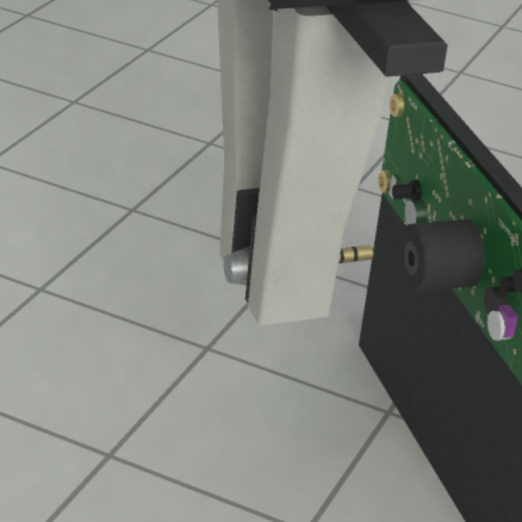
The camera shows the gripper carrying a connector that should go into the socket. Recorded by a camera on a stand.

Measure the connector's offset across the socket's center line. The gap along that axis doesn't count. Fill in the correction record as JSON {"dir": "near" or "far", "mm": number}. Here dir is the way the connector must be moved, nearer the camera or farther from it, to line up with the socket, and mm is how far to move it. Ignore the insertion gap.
{"dir": "far", "mm": 1.2}
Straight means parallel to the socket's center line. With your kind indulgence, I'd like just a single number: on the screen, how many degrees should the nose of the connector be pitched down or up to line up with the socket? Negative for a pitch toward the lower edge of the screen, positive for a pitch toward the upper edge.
-2°
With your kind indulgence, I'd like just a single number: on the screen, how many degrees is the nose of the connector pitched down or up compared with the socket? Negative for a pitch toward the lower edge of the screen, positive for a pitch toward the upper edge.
+2°
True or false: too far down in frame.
False
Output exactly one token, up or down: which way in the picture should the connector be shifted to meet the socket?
down
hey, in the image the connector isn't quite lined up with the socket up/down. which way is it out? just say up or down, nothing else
up
